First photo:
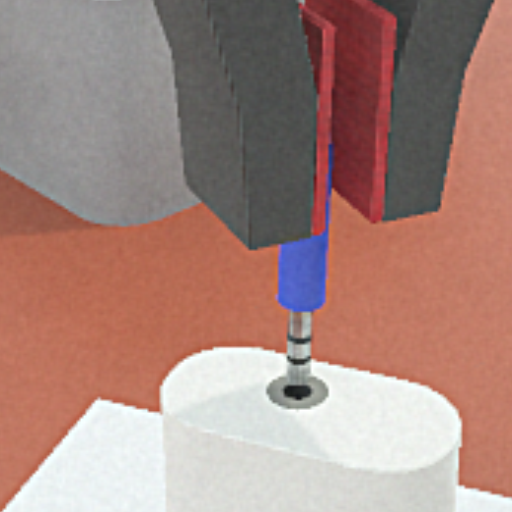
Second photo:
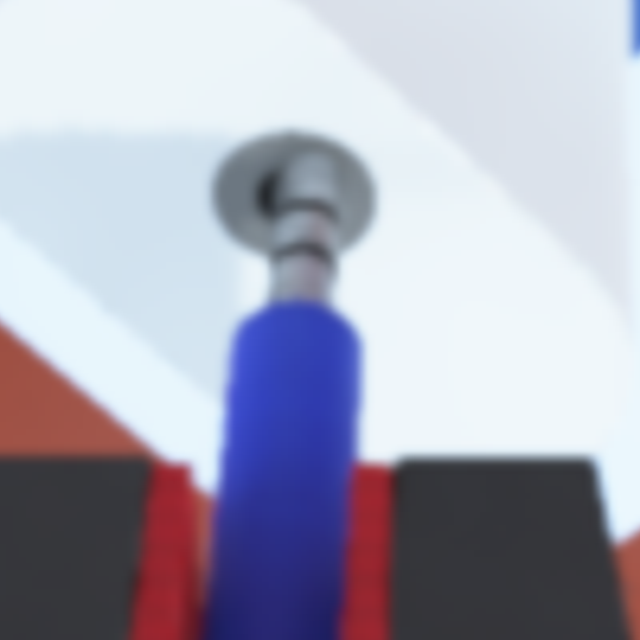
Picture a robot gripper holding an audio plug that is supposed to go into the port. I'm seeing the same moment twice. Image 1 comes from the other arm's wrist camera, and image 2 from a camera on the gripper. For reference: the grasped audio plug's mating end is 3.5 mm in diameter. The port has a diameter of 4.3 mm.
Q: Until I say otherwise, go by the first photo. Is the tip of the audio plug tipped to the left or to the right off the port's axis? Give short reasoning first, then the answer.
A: Tip at x=297, y=382
20 mm back along its center line: x=302, y=262
If it were straight, that would be at x=298, y=263
The difference has a component of 4.7 px to the right
At about 7.23 px/mm, that's 4.7 / 7.23 = 0.7 mm
Its rear end leans asin(0.7 / 20) = 2° that way, so its tip points to the left
Answer: left

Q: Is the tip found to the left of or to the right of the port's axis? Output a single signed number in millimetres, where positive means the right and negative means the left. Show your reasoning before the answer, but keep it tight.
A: Tip at x=297, y=382, port at x=297, y=391
Gap along the axis ≈ 0.2 mm
Pushed straight in, it lands at x=297, y=383
Its miss has a component of 0.2 px to the left
Scale that way ≈ 6.95 px/mm
Offset = 0.2 / 6.95 = 0.0 mm
Answer: 0.0

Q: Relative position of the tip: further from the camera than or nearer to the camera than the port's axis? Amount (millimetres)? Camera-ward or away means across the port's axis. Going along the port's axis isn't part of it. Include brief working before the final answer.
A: The first photo: tip at x=297, y=382, port at x=297, y=391
The second photo: tip at x=310, y=173, port at x=295, y=197
Let g be the gap along the axis, d the offset away from the first photo's camera, and s the offset to the right in the first photo
s ≈ 0.0 mm
In the first photo it looks 1.3 mm out along the axis: 0.82 g + 0.58 d = 1.3
In the second photo it looks -1.3 mm out along the axis: 0.62 g - 0.74 d + 0.27 s = -1.3
Solving: g = 0.2 mm, d = 1.9 mm
Answer: further, 1.9 mm
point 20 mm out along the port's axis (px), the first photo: x=298, y=272
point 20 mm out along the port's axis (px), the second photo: x=259, y=463
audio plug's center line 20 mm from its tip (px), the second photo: x=291, y=438
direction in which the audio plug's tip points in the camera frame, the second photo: [0.00, -0.44, 0.90]
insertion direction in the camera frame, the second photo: [0.04, -0.44, 0.90]
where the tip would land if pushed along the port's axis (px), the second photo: x=310, y=171
